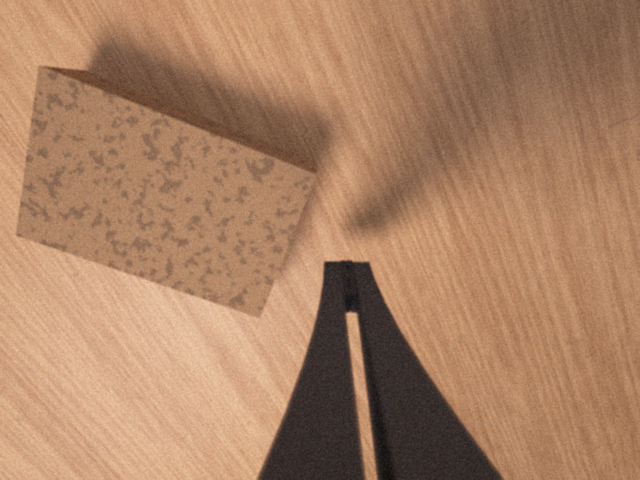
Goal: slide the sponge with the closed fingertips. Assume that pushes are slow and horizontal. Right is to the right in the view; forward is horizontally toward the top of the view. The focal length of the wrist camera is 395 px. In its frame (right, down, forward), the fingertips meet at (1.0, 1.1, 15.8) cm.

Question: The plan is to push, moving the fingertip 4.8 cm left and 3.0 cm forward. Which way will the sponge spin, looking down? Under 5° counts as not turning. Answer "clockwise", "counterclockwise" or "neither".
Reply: counterclockwise

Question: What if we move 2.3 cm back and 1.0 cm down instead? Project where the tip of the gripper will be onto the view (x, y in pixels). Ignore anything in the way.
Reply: (343, 306)

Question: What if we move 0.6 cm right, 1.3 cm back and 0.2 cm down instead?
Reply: (360, 293)

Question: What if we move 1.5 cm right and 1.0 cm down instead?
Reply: (379, 258)

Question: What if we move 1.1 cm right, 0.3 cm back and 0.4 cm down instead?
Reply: (372, 270)

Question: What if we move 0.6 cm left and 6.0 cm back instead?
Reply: (330, 389)

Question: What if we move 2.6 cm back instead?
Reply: (344, 323)
